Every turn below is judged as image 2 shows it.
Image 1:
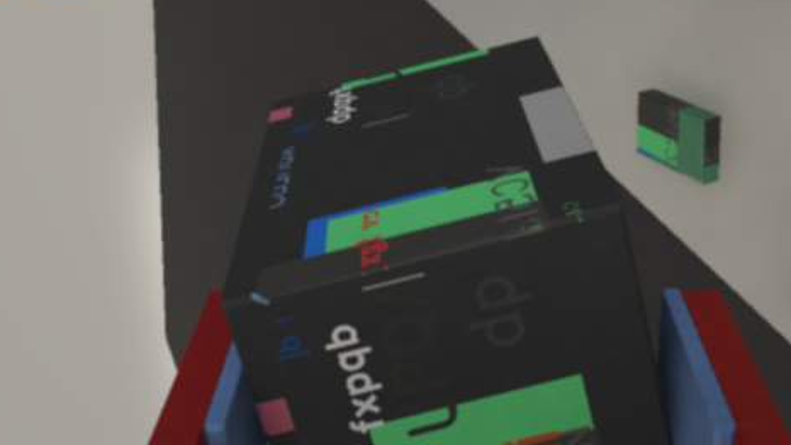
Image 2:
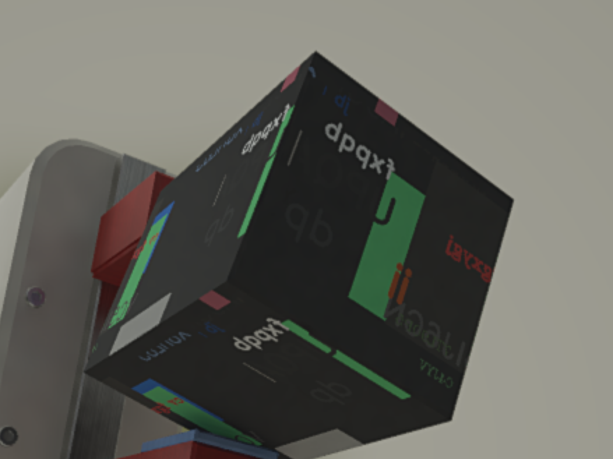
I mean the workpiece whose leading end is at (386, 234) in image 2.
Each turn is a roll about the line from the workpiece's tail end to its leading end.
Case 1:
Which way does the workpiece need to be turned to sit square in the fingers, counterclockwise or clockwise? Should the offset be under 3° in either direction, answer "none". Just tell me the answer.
Counterclockwise
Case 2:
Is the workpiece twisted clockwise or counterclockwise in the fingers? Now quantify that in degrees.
Clockwise, 13°
